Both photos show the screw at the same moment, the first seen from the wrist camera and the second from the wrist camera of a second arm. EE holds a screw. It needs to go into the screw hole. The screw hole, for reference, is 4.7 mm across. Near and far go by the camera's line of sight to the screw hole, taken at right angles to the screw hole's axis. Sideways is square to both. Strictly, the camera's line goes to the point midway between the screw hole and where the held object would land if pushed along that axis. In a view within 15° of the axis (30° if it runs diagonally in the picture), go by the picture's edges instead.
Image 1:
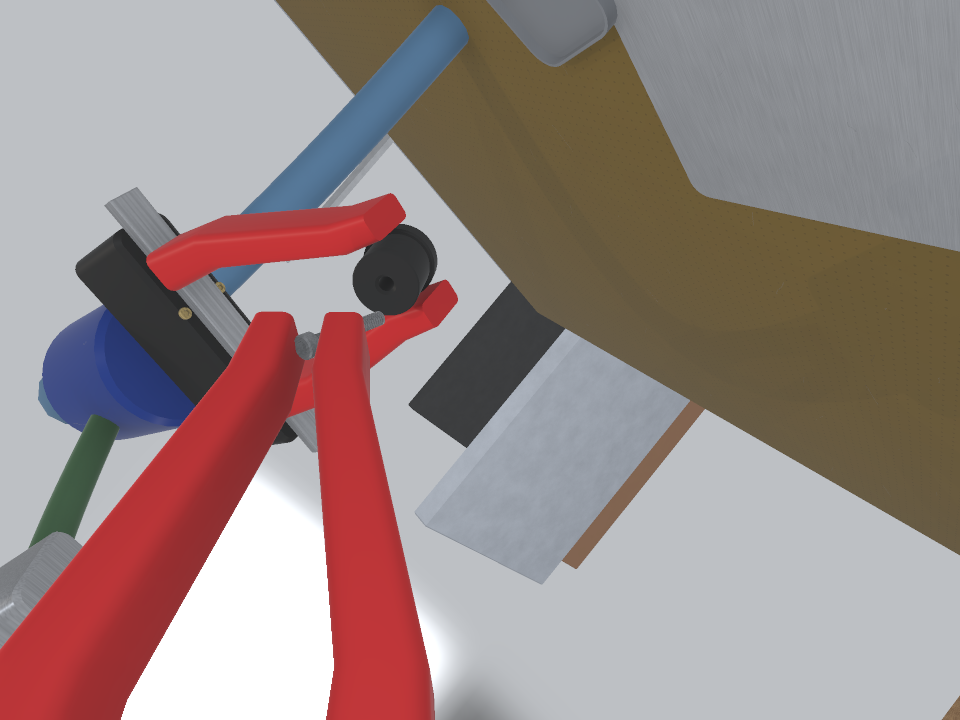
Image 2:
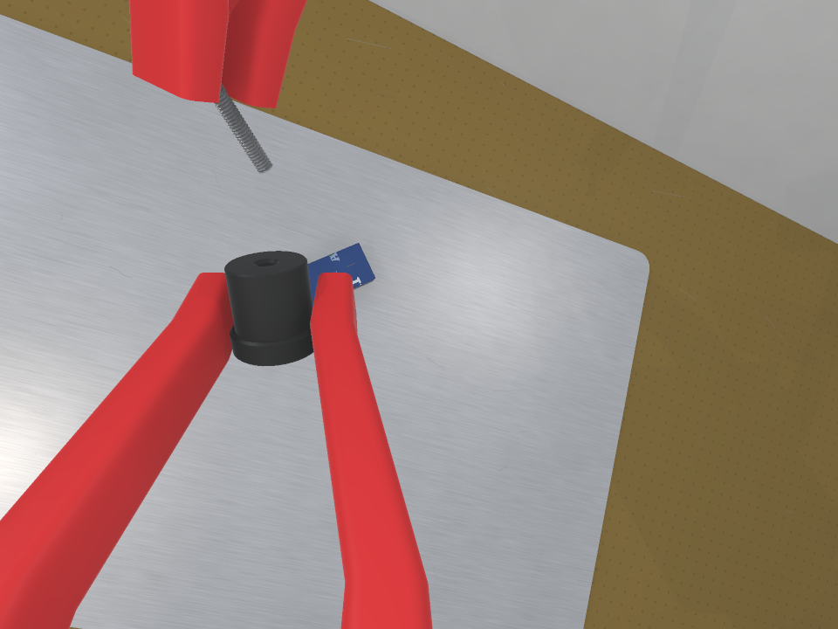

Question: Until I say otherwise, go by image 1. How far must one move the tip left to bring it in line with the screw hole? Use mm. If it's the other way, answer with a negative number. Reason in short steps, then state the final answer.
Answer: Tip at (380, 317), screw hole at (385, 284)
Gap along the axis ≈ 22.6 mm
Pushed straight in, it lands at (398, 286)
Its miss has a component of 11.9 px right
Scale that way ≈ 3.41 px/mm
Offset = 11.9 / 3.41 = 3.5 mm
=> +3.5
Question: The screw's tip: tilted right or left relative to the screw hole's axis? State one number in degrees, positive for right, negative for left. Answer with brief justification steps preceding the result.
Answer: Tip at (380, 317)
20 mm back along its center line: (322, 340)
If it were straight, that would be at (359, 353)
The difference has a component of 38.3 px left
At about 4.27 px/mm, that's 38.3 / 4.27 = 9.0 mm
Its rear end leans asin(9.0 / 20) = 27° that way, so its tip points right
=> +27
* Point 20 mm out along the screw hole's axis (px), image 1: (367, 312)
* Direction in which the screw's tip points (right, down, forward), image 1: [0.56, -0.32, 0.76]
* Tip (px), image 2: (265, 168)
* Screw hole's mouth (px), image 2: (266, 262)
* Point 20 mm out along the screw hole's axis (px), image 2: (254, 182)
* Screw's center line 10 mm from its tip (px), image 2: (242, 132)
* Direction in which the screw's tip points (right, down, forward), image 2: [0.33, 0.65, 0.69]
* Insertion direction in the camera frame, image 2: [0.02, 0.92, 0.40]
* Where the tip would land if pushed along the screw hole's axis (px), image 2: (277, 258)
